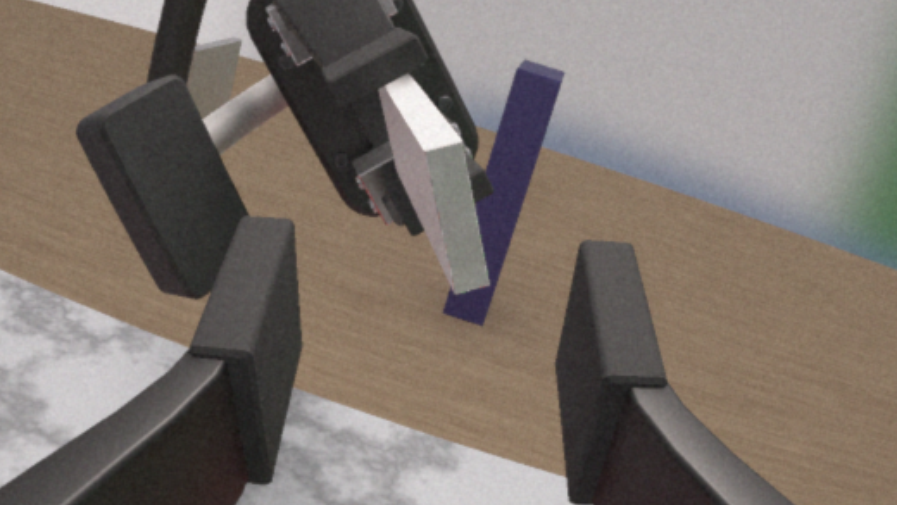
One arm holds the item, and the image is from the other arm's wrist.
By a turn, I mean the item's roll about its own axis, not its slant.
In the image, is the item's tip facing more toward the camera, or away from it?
Toward

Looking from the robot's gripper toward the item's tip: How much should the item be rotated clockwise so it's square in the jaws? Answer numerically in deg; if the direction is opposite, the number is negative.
14.6
